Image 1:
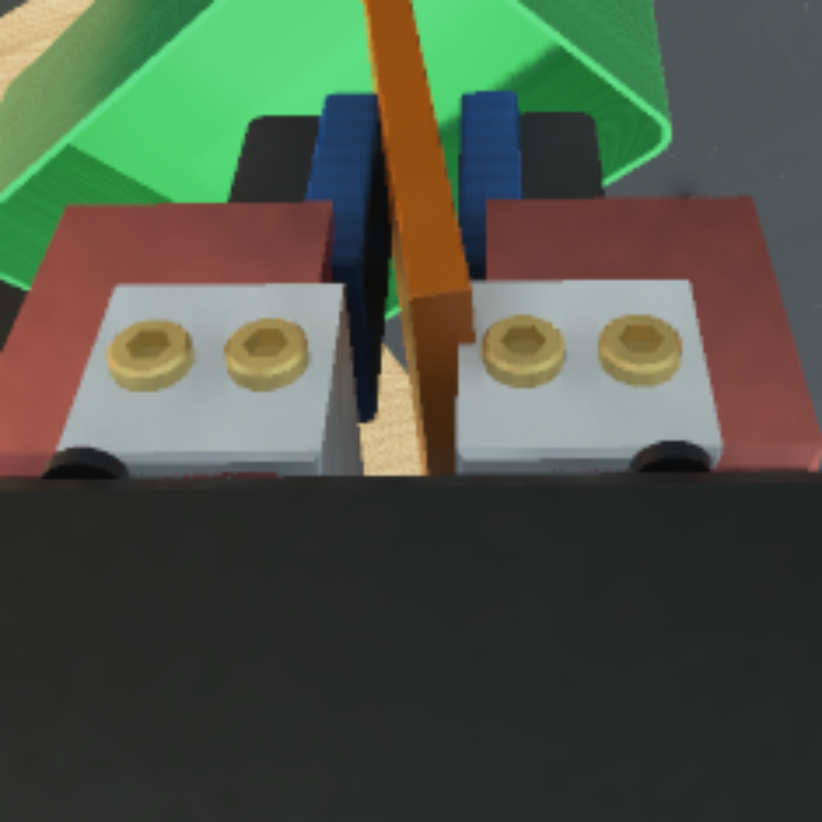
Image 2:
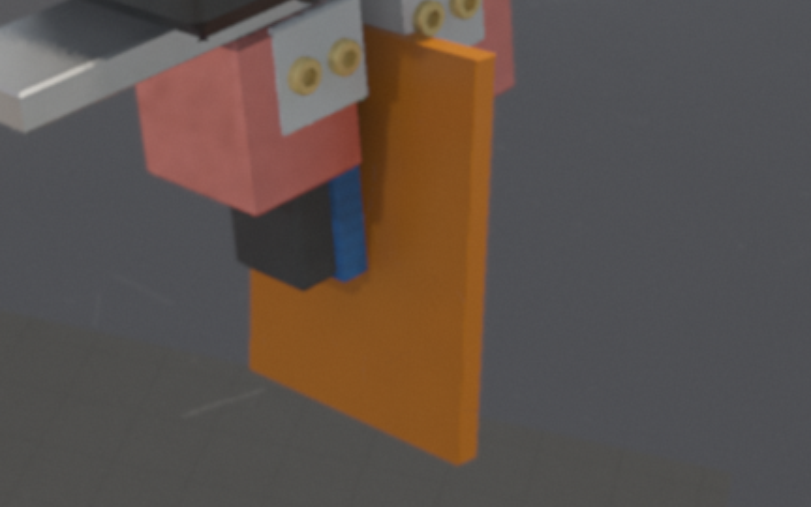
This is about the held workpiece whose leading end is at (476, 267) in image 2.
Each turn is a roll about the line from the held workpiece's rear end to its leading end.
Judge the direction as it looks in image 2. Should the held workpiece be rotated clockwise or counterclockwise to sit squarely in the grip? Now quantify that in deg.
8° counterclockwise
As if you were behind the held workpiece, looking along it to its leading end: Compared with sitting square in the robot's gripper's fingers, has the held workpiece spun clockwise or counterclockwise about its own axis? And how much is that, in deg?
8° counterclockwise
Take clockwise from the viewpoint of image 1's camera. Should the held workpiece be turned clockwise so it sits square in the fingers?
Yes
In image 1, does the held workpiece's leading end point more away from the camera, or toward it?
Away
